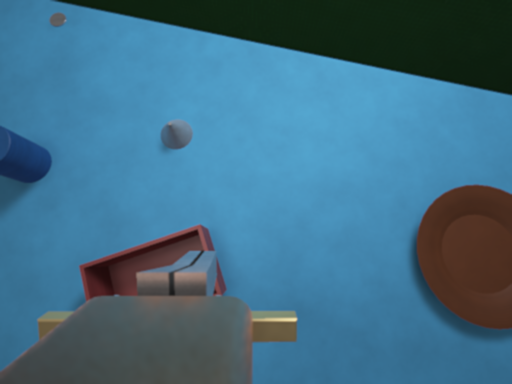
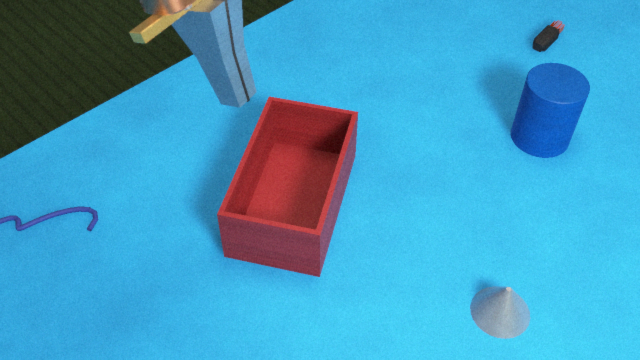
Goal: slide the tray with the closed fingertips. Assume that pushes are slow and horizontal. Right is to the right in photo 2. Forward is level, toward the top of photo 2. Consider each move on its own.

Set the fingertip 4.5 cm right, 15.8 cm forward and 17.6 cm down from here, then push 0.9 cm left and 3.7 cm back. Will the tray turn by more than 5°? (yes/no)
no

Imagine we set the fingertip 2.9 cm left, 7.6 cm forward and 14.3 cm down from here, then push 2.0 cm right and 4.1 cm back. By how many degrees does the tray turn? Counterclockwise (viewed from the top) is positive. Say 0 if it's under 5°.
17

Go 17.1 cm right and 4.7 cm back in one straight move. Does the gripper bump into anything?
No.
